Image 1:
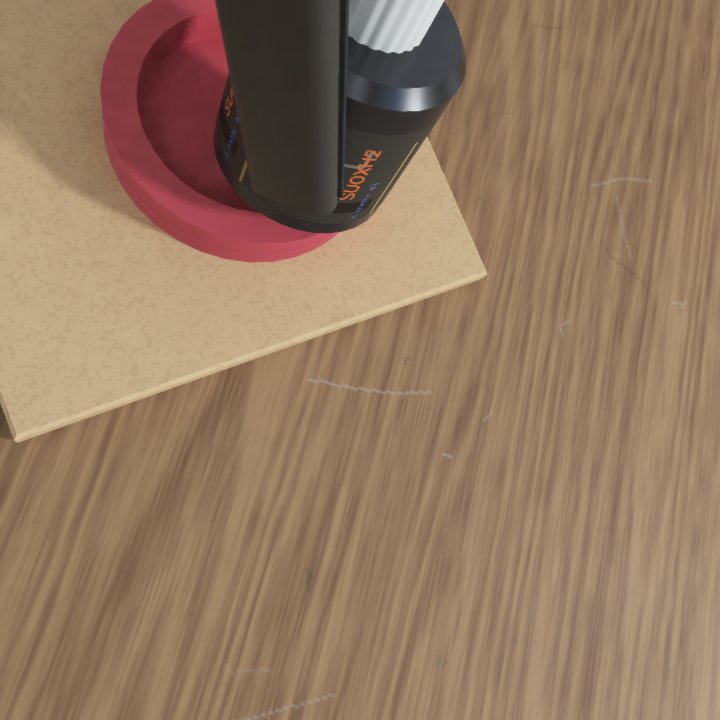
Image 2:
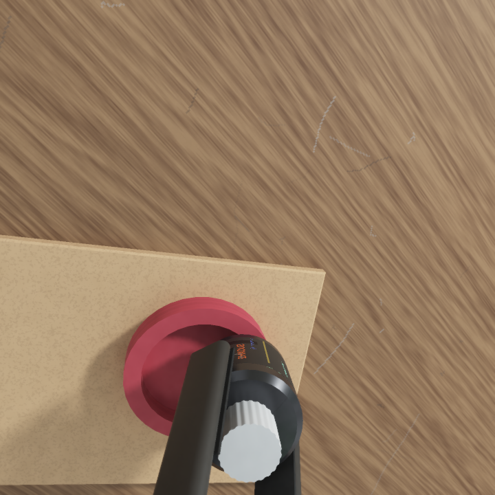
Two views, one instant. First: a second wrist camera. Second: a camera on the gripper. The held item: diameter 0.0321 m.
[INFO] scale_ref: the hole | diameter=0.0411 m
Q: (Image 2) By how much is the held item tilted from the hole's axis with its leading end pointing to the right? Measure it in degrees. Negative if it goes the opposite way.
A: 5
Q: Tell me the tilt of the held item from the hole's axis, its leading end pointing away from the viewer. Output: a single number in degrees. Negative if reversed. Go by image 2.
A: 11
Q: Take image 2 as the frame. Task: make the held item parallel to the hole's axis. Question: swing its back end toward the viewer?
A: No
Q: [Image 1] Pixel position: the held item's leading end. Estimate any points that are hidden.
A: x=300, y=164
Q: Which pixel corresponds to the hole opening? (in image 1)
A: x=253, y=108
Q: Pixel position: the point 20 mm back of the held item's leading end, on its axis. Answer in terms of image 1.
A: x=339, y=80
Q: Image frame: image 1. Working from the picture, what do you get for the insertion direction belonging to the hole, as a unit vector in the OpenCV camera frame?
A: [-0.32, 0.21, 0.92]
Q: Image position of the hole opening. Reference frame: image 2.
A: x=200, y=377
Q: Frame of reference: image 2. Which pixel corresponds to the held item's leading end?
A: x=241, y=376
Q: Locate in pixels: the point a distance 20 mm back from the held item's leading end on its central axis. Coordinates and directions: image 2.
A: x=244, y=404
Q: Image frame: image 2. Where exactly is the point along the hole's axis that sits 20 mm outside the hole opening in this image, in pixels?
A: x=206, y=413
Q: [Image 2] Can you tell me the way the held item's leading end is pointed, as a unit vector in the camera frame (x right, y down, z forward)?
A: [-0.06, -0.14, 0.99]
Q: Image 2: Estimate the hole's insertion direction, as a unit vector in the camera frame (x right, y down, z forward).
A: [-0.19, -0.30, 0.94]
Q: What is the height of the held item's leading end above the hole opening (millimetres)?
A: 3
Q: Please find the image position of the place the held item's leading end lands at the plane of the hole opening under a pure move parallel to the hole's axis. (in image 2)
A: x=240, y=371
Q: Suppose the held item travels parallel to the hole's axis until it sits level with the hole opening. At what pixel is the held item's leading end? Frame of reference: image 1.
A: x=296, y=172
